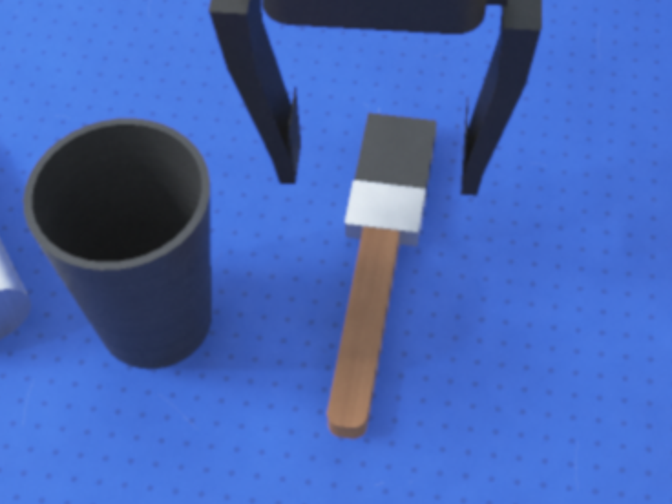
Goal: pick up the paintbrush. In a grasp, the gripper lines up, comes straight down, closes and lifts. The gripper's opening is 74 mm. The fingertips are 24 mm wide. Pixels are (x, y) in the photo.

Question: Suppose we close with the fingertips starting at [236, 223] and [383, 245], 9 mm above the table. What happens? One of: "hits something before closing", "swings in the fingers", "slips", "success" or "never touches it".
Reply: hits something before closing
